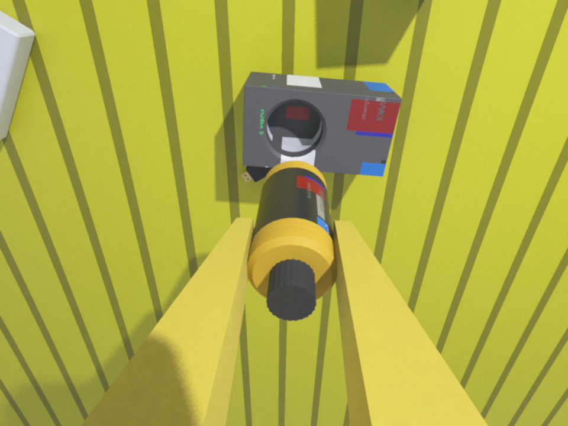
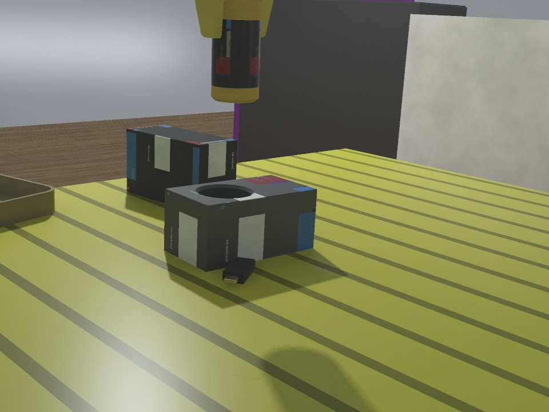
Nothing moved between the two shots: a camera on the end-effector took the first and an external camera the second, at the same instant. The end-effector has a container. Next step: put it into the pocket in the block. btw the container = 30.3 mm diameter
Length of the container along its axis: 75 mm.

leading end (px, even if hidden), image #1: (294, 188)
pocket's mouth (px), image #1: (294, 131)
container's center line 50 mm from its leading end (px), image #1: (292, 253)
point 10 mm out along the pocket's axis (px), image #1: (294, 137)
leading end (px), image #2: (234, 100)
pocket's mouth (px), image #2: (224, 191)
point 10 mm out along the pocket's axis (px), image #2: (225, 176)
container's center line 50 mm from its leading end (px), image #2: (236, 19)
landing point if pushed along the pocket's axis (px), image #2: (231, 193)
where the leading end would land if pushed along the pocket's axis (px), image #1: (293, 142)
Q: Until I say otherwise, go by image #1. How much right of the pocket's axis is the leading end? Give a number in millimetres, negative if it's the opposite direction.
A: -1
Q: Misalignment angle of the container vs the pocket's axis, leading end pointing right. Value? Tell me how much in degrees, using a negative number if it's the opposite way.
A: 1
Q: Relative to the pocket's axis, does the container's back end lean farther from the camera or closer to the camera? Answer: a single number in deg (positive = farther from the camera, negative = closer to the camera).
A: 0
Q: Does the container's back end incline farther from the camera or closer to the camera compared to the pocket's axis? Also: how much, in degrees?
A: 0°
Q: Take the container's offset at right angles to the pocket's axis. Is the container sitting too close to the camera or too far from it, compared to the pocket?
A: Too far
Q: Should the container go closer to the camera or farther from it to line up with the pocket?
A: Closer
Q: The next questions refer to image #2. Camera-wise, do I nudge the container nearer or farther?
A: farther
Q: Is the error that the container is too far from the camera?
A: No
